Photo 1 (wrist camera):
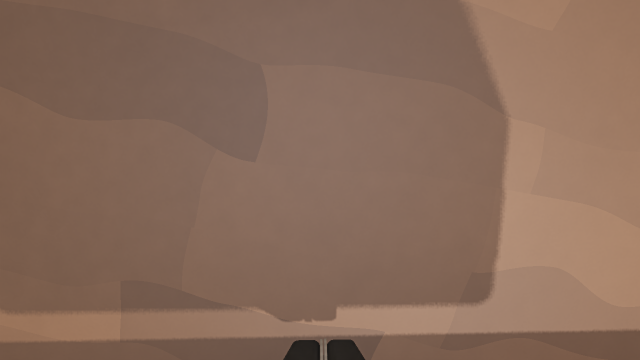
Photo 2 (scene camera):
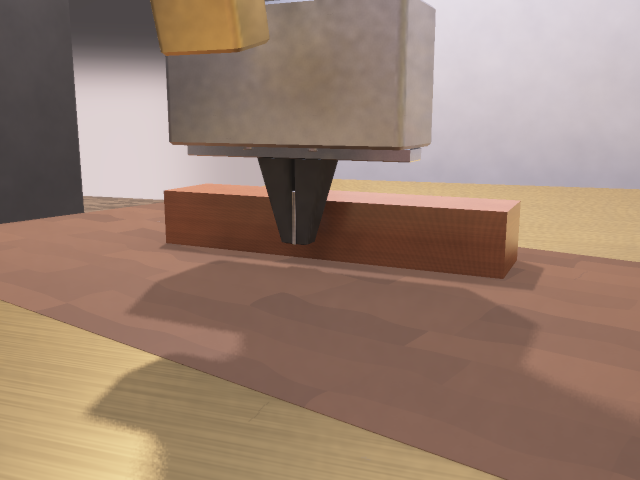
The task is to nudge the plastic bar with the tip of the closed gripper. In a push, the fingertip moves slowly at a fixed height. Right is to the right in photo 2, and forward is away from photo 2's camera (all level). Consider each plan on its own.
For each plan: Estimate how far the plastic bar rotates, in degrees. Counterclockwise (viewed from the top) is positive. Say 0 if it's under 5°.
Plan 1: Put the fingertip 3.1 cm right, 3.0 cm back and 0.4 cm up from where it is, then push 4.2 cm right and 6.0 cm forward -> 24
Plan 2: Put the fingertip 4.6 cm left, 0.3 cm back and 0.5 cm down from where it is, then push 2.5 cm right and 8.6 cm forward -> -29
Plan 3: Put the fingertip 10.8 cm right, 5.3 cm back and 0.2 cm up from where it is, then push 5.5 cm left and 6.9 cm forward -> 15
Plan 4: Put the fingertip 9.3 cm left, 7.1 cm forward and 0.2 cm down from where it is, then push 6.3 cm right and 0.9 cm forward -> -13
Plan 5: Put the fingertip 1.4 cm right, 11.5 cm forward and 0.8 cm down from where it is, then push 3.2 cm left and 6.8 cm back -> 18
